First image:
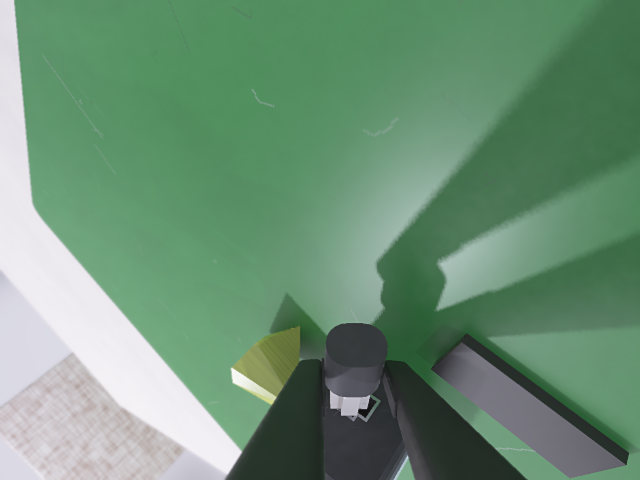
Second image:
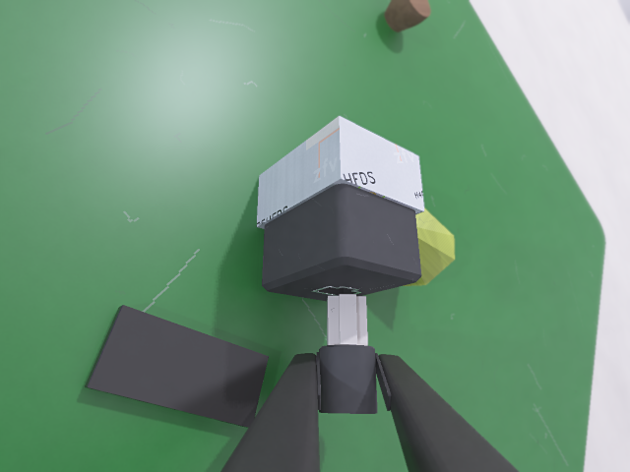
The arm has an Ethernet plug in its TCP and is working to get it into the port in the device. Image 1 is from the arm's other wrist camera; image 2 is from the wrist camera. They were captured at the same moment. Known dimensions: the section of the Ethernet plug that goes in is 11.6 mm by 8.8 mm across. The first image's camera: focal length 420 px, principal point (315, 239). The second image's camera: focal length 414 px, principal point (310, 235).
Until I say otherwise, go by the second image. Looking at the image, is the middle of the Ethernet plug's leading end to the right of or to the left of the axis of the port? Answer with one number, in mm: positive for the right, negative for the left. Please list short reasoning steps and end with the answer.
Tip at (346, 297), port at (337, 291)
Gap along the axis ≈ 2.1 mm
Pushed straight in, it lands at (345, 291)
Its miss has a component of 8.9 px to the right
Scale that way ≈ 3.19 px/mm
Offset = 8.9 / 3.19 = 2.8 mm
Final answer: 2.8
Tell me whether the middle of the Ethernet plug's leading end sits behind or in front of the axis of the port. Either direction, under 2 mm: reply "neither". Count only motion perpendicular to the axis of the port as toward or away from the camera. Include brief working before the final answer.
The second image: tip at (346, 297), port at (337, 291)
The first image: tip at (348, 398), port at (355, 398)
Let g be the gap along the axis, d the offset away from the second image's camera, and s the offset to the right in the second image
s ≈ 2.8 mm
In the second image it looks 1.9 mm out along the axis: 0.97 g + 0.23 d = 1.9
In the first image it looks -0.5 mm out along the axis: 0.43 g + 0.86 d - 0.26 s = -0.5
Solving: g = 2.2 mm, d = -0.8 mm
Final answer: neither
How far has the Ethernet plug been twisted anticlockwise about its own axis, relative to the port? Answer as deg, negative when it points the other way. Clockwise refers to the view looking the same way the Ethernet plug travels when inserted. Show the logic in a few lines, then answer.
Across its tip, its midline runs from (327, 297) to (364, 298)
Matched to the port, that would run from (331, 295) to (359, 300)
So it's rolled about 37° anticlockwise
Final answer: 37
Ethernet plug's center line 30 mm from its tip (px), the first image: (355, 350)
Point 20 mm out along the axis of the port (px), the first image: (360, 368)
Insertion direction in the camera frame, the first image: [0.00, 0.72, 0.70]
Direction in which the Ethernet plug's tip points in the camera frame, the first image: [-0.02, 0.71, 0.70]
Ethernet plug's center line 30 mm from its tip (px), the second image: (347, 401)
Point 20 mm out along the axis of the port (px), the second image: (338, 357)
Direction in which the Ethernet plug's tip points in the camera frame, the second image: [0.01, -0.93, 0.36]
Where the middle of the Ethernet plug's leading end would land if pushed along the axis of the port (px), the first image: (347, 401)
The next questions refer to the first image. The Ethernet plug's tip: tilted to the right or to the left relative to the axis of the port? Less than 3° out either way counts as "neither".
neither
